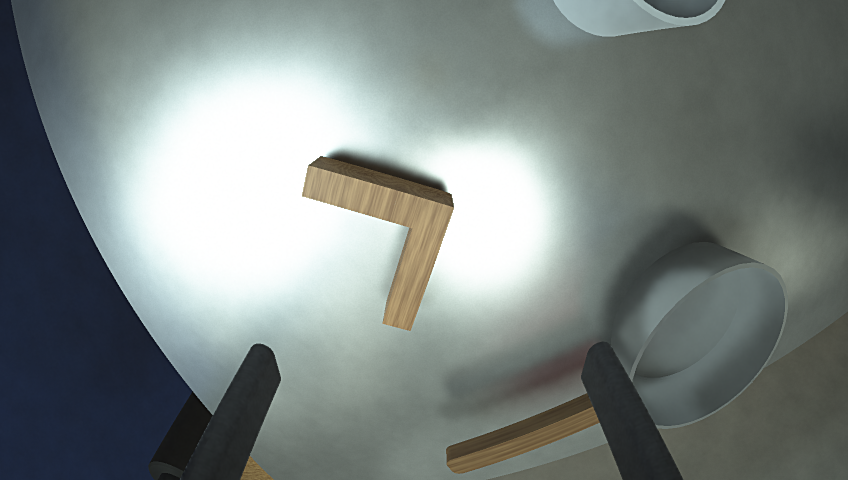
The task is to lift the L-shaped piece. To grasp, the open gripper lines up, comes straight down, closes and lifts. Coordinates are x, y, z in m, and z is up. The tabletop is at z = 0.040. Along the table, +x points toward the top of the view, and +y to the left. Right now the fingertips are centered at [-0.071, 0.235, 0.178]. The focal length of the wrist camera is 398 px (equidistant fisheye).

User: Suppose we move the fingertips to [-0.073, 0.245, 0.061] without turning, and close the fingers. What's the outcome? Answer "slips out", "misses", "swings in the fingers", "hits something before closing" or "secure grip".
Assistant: secure grip
